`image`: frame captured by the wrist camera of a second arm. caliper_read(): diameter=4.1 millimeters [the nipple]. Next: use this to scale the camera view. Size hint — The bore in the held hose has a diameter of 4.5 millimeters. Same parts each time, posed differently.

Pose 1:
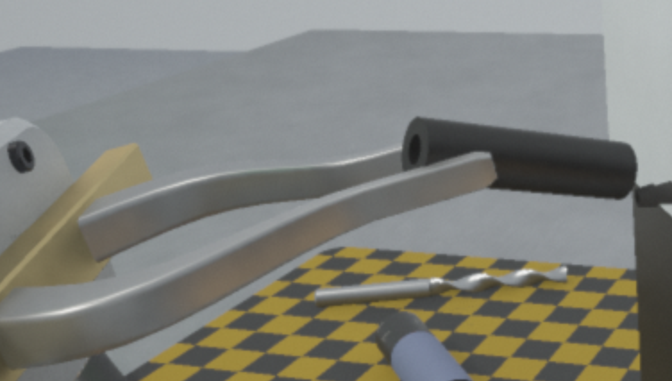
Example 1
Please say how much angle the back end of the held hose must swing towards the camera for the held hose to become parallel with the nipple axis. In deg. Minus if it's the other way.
-18

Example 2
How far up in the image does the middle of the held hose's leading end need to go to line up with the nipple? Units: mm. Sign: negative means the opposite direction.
-4.7

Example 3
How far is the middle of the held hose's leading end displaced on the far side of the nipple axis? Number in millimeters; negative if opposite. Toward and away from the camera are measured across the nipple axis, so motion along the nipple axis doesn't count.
0.3
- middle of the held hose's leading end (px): [622, 171]
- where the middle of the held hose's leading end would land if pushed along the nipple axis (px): [632, 169]

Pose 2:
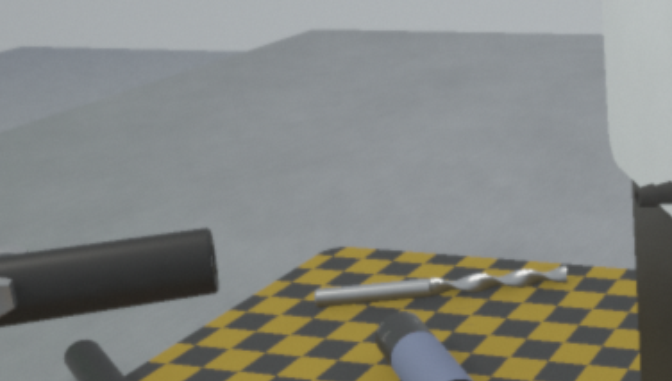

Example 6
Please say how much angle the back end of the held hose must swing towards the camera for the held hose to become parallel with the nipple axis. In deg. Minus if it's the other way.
0

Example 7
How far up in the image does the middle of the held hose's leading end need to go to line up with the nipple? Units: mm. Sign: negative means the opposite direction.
0.0

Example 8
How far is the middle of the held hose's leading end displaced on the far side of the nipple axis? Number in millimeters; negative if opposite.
0.0
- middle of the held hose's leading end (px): [214, 260]
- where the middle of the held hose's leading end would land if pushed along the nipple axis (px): [637, 197]

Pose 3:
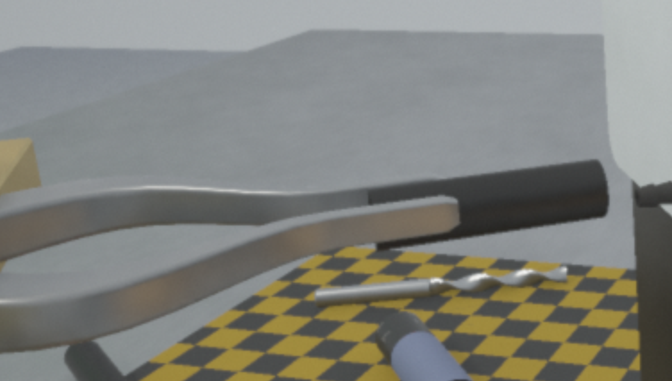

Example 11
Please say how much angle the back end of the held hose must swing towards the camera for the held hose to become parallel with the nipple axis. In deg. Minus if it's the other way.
0

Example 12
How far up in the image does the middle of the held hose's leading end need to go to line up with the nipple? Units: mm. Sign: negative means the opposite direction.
-2.4

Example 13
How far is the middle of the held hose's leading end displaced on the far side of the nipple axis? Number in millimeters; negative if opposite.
-0.8
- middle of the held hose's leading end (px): [601, 187]
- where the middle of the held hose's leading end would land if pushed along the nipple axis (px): [636, 182]

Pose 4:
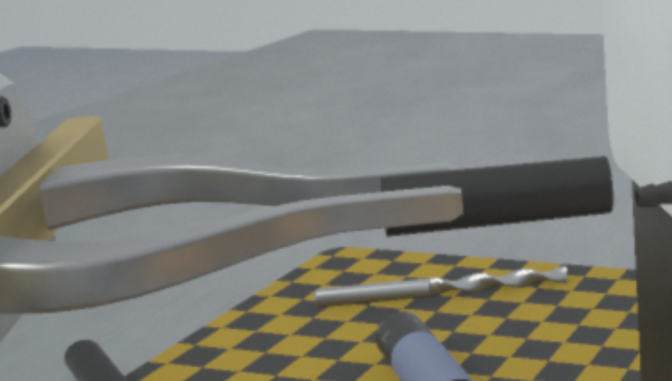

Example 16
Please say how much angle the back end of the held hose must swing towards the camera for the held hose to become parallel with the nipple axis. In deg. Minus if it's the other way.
7

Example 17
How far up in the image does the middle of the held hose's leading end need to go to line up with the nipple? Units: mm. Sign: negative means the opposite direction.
-2.9

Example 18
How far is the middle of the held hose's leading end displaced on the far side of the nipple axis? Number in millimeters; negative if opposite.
2.2
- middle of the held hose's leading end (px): [609, 184]
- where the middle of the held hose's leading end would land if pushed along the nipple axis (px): [631, 181]

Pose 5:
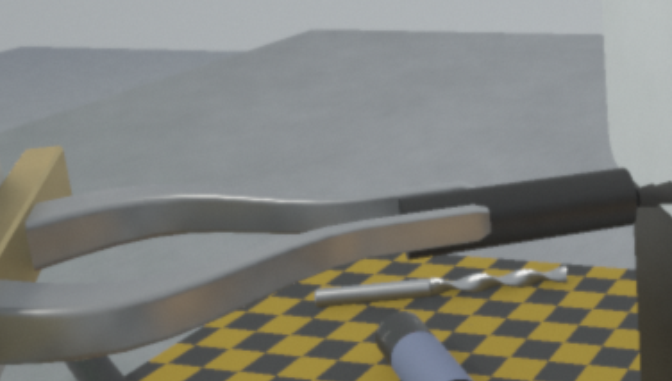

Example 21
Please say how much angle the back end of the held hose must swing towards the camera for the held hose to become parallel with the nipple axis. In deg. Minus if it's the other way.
0

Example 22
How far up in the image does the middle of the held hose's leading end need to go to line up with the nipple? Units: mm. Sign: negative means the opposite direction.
-0.5

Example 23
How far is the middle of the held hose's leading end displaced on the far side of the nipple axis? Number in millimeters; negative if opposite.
-1.2
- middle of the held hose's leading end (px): [629, 196]
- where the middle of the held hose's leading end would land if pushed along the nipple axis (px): [638, 194]

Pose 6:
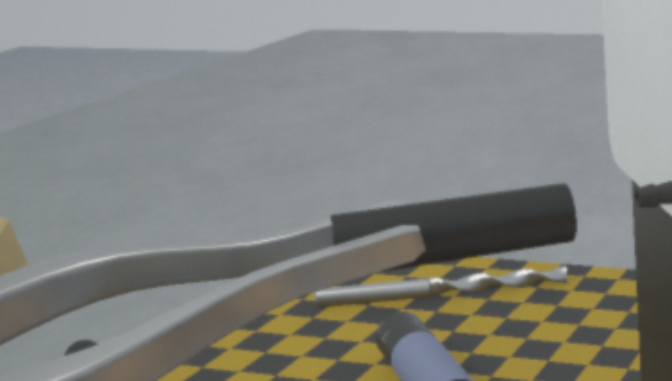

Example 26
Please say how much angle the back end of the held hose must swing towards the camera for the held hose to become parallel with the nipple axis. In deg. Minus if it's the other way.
0

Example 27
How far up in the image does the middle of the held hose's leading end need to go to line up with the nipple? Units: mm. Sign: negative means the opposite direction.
0.7

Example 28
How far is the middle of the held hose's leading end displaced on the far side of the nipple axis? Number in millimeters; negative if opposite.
-0.8
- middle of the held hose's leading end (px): [569, 212]
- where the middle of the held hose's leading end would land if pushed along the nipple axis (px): [639, 201]

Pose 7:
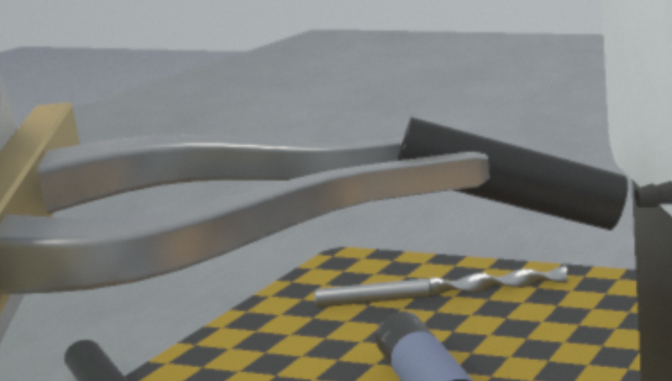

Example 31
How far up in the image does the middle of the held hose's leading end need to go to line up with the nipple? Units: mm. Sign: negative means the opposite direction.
0.4

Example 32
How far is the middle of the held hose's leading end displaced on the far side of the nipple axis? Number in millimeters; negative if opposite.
2.8
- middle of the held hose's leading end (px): [618, 203]
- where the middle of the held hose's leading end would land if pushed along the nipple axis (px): [633, 201]

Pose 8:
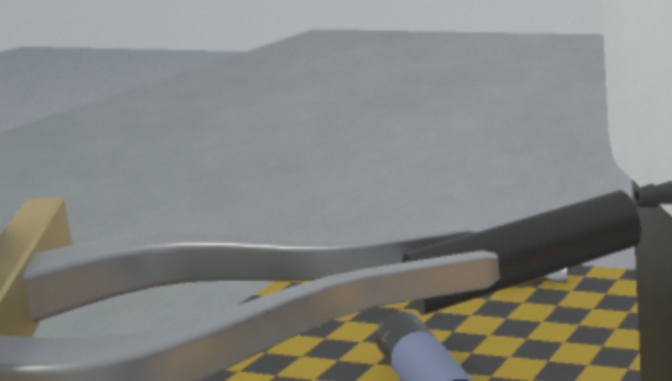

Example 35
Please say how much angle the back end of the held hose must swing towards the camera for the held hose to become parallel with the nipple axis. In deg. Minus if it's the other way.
-7

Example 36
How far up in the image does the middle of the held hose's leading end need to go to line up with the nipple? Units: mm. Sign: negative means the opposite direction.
3.0

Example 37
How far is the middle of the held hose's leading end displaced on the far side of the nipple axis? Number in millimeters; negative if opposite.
-1.3
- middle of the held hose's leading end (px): [628, 217]
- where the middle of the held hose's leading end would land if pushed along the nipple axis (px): [642, 215]
